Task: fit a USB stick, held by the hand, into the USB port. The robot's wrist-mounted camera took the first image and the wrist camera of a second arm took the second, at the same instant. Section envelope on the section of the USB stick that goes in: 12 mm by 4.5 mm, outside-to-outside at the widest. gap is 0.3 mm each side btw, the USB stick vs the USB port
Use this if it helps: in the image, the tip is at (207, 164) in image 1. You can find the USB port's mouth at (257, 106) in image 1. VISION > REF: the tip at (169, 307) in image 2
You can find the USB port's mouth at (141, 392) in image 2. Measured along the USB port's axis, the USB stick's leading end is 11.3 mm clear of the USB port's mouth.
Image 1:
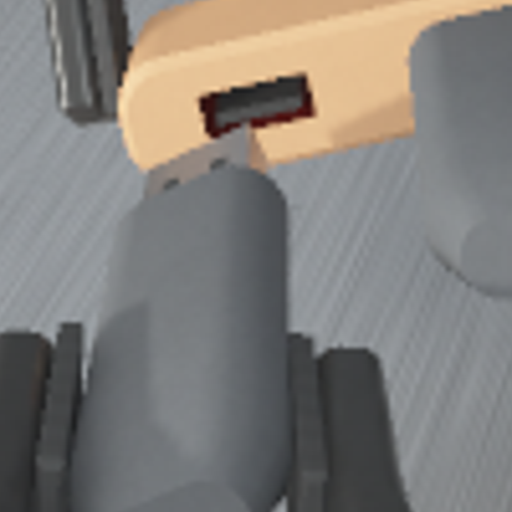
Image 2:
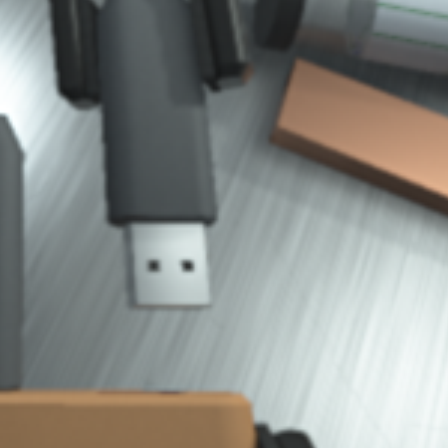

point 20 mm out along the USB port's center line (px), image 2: (135, 246)
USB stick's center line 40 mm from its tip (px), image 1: (182, 427)
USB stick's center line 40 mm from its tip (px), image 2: (149, 52)
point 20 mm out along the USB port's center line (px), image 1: (246, 196)
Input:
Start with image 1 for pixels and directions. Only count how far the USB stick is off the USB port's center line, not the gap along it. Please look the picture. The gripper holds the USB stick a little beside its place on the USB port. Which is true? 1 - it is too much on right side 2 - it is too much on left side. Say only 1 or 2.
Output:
2
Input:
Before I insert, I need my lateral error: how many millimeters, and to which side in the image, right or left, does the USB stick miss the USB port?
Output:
4.4 mm, left
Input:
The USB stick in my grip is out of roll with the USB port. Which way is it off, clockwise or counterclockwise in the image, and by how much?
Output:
Counterclockwise, by 11°.
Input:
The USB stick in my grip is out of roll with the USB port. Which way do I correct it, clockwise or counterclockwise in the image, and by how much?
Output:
Clockwise, by 11°.
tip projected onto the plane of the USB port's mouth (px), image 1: (215, 115)
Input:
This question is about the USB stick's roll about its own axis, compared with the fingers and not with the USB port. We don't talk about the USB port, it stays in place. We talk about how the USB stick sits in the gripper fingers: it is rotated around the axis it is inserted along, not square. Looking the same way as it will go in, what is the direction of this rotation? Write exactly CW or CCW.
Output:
CCW
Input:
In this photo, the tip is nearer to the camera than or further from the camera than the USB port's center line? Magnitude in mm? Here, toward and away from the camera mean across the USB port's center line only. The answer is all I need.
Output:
further, 1.8 mm
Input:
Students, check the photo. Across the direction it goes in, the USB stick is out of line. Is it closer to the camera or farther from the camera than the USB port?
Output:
Farther
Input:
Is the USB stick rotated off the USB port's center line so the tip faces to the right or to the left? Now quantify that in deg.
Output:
left, 2 deg
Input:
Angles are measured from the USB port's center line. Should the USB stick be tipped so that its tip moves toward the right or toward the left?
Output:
Its tip should move toward the right.
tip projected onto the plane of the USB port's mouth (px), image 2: (173, 392)
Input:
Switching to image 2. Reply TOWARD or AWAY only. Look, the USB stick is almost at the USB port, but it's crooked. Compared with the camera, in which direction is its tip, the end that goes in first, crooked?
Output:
TOWARD
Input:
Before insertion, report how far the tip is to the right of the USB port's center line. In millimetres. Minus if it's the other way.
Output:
+4.7
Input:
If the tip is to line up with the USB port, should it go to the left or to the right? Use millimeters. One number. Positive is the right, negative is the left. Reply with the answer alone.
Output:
-4.7
